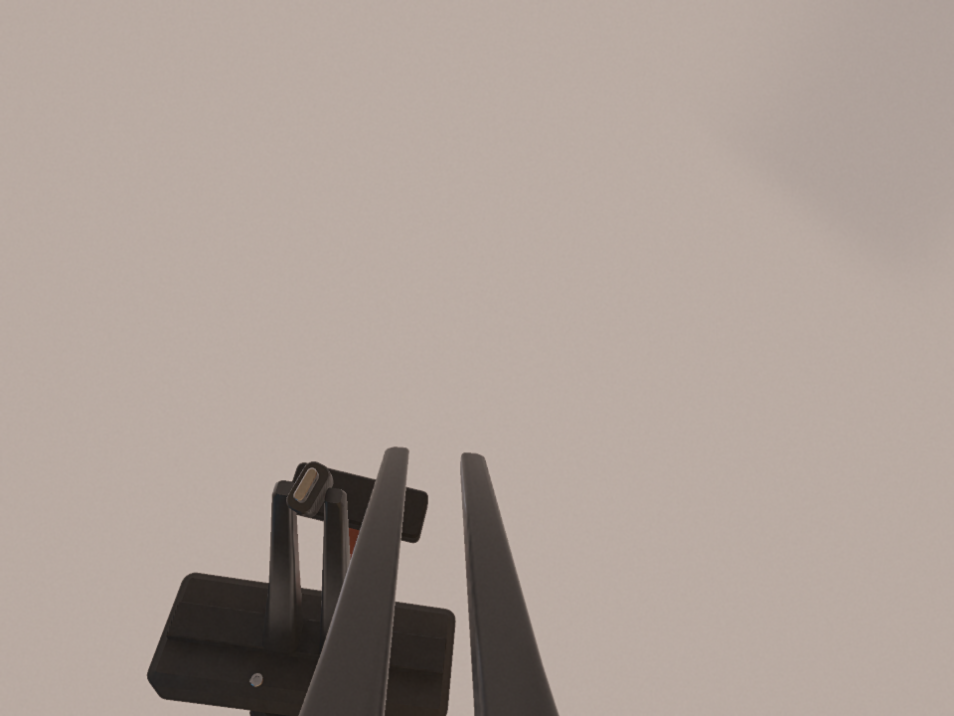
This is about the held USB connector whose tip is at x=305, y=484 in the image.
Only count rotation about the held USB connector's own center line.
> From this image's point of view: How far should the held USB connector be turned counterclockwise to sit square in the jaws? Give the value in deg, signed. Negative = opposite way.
18
